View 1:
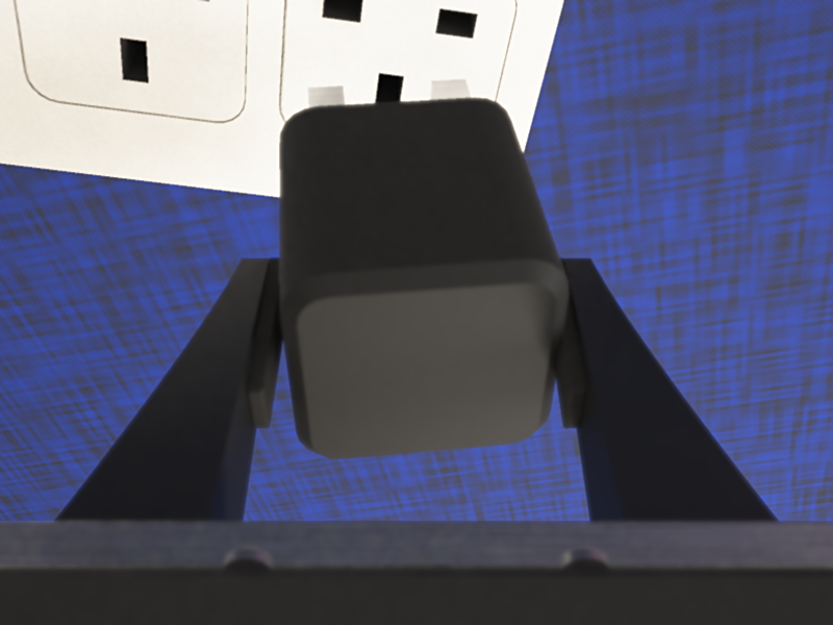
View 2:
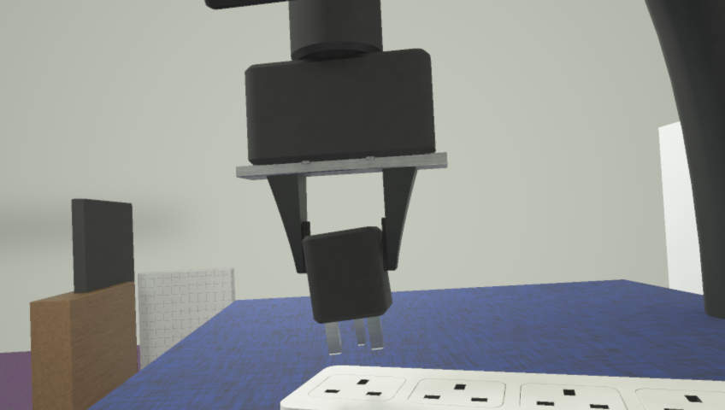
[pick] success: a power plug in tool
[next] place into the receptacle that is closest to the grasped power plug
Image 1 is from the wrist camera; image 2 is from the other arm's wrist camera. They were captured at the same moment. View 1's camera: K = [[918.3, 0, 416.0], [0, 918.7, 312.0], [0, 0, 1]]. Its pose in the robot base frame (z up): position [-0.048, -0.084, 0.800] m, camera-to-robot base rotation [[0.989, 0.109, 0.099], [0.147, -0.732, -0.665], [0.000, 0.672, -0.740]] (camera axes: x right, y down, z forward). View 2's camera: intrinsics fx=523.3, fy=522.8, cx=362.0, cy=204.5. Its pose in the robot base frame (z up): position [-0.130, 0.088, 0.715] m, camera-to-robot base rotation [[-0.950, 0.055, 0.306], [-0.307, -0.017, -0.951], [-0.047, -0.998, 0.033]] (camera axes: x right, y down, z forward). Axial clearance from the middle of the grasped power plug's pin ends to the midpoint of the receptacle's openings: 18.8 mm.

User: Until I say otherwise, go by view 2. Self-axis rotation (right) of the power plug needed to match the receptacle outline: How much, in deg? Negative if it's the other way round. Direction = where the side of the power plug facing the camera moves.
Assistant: -8
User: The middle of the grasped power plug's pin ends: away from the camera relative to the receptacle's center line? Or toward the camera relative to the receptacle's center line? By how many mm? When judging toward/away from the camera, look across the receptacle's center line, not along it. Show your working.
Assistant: View 2: leading end at (360, 346), receptacle at (358, 386)
View 1: leading end at (388, 136), receptacle at (393, 61)
Let g be the gap along the axis, d the offset away from view 2's camera, and s the offset to the right in view 2
s ≈ 1.8 mm
In view 2 it looks 19.6 mm out along the axis: 0.96 g + 0.3 d = 19.6
In view 1 it looks 13.7 mm out along the axis: 0.45 g + 0.87 d + 0.21 s = 13.7
Solving: g = 18.6 mm, d = 5.7 mm
=> 5.7 mm away
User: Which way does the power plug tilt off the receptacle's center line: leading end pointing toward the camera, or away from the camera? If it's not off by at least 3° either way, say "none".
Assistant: none
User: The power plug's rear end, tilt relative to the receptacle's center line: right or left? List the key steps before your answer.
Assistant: Leading end at (360, 346)
50 mm back along its center line: (345, 252)
If it were straight, that would be at (355, 251)
The difference has a component of 9.9 px left
At about 1.88 px/mm, that's 9.9 / 1.88 = 5.3 mm
Its rear end leans asin(5.3 / 50) = 6° that way, so its leading end points right
=> left
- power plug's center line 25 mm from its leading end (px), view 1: (401, 217)
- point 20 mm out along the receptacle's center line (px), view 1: (391, 112)
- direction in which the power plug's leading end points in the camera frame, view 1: [-0.11, -0.68, 0.72]
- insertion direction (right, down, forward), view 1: [0.00, -0.67, 0.74]
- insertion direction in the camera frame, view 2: [0.05, 1.00, -0.03]
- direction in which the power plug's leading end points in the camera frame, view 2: [0.15, 0.99, -0.07]
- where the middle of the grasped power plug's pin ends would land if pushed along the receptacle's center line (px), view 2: (361, 382)
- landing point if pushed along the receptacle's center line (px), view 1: (390, 87)
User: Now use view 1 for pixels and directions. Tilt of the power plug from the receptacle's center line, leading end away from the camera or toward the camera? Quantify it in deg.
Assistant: 1° toward
